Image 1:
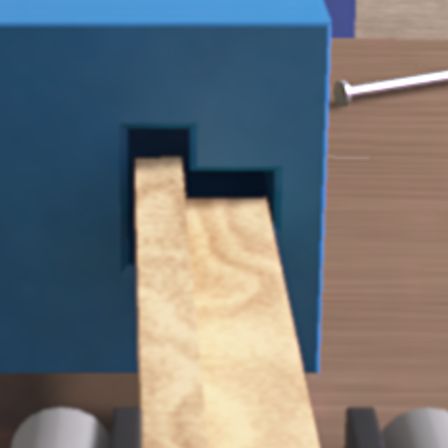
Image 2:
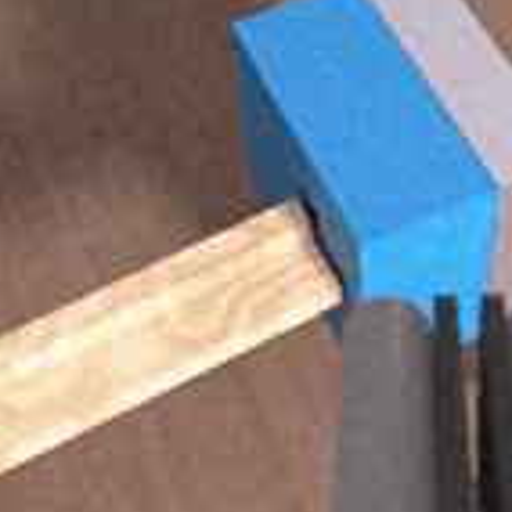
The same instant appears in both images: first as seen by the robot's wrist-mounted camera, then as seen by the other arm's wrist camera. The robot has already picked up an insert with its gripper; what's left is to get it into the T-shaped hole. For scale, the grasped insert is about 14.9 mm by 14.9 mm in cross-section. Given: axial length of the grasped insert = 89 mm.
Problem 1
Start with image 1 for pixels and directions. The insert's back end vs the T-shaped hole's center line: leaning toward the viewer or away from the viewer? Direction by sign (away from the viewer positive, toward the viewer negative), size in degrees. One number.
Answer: 2
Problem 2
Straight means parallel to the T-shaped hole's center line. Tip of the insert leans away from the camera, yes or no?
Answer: No
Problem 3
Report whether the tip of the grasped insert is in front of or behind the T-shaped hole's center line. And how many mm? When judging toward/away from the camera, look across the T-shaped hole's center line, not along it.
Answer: Behind, 2.0 mm
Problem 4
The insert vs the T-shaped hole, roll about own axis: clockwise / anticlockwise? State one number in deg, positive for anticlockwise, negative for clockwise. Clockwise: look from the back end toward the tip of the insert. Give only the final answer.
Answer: 0
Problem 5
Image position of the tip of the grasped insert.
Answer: (200, 217)
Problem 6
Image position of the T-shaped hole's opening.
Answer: (201, 200)
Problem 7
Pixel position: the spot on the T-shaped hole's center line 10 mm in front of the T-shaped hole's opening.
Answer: (202, 234)
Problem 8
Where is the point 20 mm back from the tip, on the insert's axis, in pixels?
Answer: (210, 299)
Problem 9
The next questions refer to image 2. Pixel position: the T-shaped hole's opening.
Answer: (322, 250)
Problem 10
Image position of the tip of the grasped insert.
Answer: (319, 257)
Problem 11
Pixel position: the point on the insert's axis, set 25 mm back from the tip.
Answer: (176, 327)
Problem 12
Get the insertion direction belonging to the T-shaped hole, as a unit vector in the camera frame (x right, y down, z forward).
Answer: [0.89, -0.34, 0.31]
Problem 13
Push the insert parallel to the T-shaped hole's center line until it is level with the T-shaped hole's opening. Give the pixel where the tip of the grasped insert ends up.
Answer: (322, 256)
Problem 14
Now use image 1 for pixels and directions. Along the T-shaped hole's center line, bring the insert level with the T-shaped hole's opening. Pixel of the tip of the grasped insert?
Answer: (200, 216)
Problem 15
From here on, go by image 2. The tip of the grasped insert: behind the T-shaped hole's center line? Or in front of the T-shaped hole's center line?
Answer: Behind
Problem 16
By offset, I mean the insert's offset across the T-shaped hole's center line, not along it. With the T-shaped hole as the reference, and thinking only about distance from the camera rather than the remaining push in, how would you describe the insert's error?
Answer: Further from the camera than the target
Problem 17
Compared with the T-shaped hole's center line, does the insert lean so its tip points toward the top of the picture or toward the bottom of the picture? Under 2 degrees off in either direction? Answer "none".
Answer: Up
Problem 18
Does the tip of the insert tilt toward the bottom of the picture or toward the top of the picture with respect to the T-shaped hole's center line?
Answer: Up
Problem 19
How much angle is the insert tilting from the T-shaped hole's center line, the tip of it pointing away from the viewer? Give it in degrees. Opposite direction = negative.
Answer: -1
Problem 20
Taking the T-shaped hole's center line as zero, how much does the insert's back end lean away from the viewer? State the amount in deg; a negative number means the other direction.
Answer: 1
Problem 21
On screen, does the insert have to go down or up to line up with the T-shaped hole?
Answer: Up
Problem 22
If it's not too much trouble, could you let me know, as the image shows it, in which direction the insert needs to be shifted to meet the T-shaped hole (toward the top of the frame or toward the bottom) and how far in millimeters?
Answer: Toward the top of the frame, 1.0 mm
